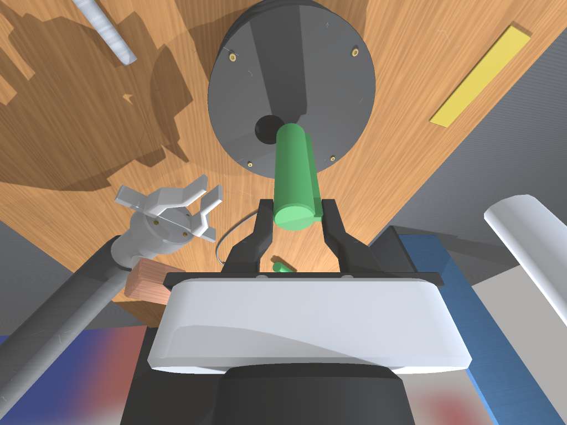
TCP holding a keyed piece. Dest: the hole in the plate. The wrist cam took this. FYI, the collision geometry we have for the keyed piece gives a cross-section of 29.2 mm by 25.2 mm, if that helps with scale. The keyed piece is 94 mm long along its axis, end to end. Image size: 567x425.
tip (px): (290, 136)
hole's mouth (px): (270, 130)
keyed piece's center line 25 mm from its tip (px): (291, 152)
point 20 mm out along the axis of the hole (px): (272, 143)
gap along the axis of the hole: 8 mm
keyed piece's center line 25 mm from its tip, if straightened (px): (294, 153)
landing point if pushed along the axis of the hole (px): (289, 131)

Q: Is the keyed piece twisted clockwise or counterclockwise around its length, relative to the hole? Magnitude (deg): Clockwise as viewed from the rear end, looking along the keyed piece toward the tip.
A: 0°

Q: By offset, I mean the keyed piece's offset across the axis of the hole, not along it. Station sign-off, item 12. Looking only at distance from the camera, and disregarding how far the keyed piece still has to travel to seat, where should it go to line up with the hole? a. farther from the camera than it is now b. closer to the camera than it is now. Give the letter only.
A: b

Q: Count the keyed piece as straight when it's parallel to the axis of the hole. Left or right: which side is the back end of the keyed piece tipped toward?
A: Left

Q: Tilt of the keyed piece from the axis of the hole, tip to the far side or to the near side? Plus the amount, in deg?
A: 2° to the far side

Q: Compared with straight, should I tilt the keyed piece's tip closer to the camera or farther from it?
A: Closer to the camera.
